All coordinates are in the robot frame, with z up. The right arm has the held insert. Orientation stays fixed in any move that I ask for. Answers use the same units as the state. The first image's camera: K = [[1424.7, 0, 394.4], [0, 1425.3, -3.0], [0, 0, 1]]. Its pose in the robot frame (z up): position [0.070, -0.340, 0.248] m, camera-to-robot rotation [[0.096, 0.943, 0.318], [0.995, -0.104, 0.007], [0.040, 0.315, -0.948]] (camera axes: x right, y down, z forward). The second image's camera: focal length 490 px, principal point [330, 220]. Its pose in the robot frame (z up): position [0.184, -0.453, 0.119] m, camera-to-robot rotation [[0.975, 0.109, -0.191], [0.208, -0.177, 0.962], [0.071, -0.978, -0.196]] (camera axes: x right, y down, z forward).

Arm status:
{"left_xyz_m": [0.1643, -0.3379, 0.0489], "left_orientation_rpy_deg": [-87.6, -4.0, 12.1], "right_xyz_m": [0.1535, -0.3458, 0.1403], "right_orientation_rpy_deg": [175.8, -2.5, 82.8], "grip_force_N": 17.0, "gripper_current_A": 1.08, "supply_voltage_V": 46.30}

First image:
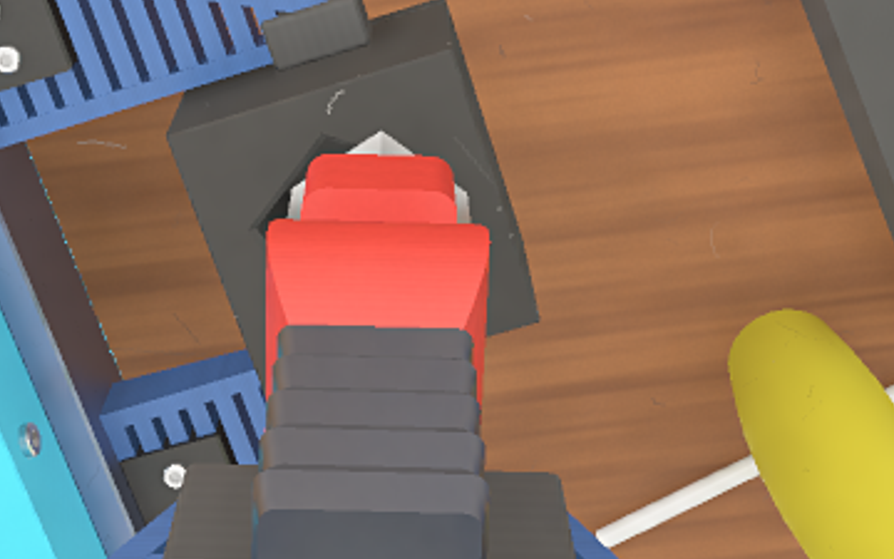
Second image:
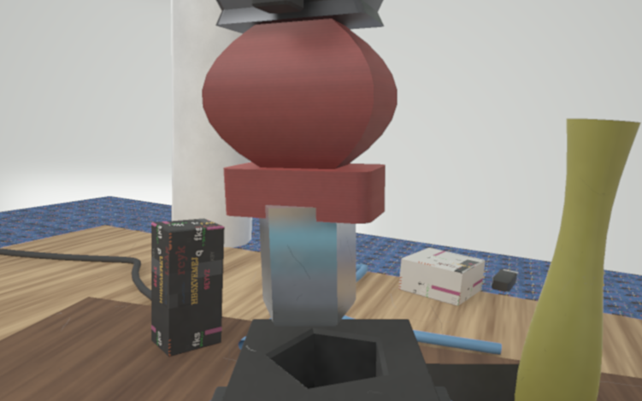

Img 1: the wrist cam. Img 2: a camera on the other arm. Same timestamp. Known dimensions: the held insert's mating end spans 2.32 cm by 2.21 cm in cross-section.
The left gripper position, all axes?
[0.1643, -0.3379, 0.0489]

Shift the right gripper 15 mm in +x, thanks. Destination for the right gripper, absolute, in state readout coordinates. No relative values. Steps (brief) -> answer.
Now at [0.1535, -0.3458, 0.1403]
Move by [0.0150, 0.0000, 0.0000]
x: 0.1535 + 0.0150 = 0.1685
y: -0.3458 + 0.0000 = -0.3458
z: 0.1403 + 0.0000 = 0.1403
Answer: [0.1685, -0.3458, 0.1403]
